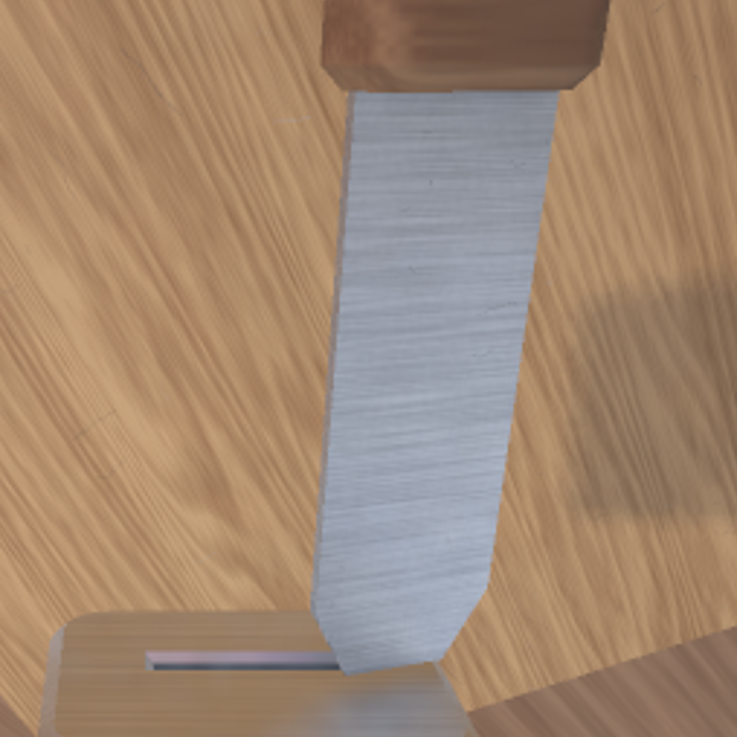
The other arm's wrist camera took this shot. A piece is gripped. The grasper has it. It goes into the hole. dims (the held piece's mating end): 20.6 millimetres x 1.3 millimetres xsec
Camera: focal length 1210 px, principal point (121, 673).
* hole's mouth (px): (253, 661)
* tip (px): (393, 666)
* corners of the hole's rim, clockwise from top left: (152, 655), (350, 655), (355, 666), (153, 666)
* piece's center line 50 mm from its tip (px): (448, 166)
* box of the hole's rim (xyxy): [152, 655, 355, 666]
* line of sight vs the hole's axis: 65°
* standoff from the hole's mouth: 1 mm
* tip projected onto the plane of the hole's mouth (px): (391, 677)
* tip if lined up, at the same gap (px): (253, 649)
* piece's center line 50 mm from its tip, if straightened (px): (448, 165)
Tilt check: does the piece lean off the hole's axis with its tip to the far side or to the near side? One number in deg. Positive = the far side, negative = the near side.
1
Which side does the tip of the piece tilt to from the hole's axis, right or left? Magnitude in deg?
0°
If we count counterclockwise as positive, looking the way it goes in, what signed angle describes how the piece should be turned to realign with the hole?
-20°
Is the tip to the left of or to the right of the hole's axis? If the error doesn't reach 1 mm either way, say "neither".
right
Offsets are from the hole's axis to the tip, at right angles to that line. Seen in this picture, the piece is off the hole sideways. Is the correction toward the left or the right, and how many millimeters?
Toward the left, 15 mm
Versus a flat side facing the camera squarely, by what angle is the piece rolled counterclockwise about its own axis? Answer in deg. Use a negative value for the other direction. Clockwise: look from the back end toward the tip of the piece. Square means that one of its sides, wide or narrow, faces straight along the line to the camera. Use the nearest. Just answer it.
34
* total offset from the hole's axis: 15 mm
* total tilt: 1°
